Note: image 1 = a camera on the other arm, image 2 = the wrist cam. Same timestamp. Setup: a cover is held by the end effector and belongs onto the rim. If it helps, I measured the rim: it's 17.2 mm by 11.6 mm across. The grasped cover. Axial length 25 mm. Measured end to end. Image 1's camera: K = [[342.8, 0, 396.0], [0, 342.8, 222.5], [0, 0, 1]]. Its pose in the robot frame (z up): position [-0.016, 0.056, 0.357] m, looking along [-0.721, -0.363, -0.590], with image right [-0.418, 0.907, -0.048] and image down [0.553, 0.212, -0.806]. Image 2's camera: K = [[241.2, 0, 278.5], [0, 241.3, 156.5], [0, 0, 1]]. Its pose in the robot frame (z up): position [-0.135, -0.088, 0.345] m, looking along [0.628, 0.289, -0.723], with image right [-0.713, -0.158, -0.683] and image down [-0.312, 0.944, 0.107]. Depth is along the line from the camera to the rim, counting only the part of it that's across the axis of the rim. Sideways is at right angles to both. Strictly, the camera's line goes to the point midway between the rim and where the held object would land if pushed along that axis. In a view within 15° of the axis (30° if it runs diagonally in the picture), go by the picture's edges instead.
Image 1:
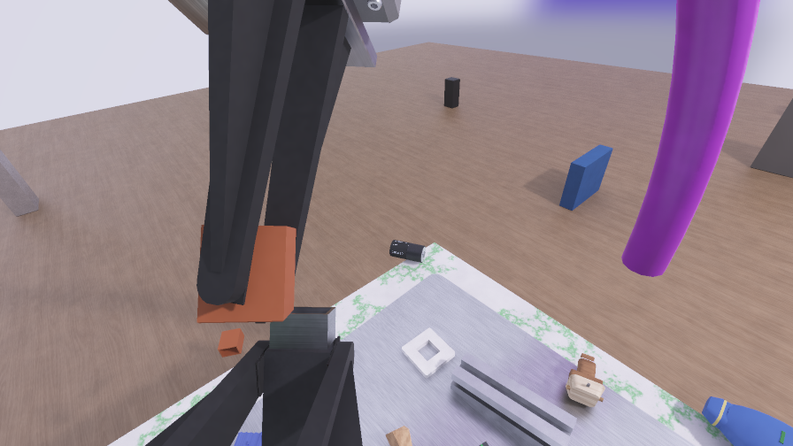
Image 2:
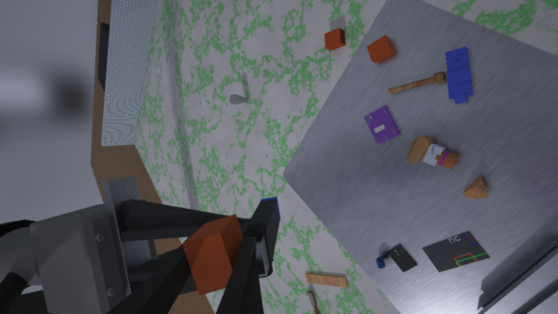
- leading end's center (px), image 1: [249, 316]
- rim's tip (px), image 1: [304, 310]
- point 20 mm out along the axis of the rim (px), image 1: [306, 246]
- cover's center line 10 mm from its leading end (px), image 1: [251, 280]
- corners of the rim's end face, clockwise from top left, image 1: [270, 313], [284, 306], [335, 307], [328, 314]
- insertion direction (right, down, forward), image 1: [-0.01, 1.00, -0.06]
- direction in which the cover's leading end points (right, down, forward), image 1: [-0.01, 1.00, -0.06]
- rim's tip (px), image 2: [252, 260]
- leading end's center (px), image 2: [227, 238]
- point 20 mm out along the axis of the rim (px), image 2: [244, 283]
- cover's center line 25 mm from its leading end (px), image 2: [210, 264]
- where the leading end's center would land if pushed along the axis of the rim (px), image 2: [227, 238]
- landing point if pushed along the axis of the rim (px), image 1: [249, 316]
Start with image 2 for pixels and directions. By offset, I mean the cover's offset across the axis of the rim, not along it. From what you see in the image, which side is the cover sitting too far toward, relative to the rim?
The left
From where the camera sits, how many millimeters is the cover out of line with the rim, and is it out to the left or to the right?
16.0 mm, to the left
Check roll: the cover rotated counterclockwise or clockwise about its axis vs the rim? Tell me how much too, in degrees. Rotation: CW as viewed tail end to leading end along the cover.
counterclockwise, 9°
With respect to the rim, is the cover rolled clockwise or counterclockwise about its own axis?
counterclockwise
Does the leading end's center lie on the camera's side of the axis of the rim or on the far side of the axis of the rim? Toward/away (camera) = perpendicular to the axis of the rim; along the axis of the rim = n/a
camera's side
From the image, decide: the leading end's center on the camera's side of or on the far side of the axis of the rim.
camera's side
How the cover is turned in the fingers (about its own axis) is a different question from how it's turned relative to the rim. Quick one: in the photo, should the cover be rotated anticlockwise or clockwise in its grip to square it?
It should be rotated clockwise in its grip.
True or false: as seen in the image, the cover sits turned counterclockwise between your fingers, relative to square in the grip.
True
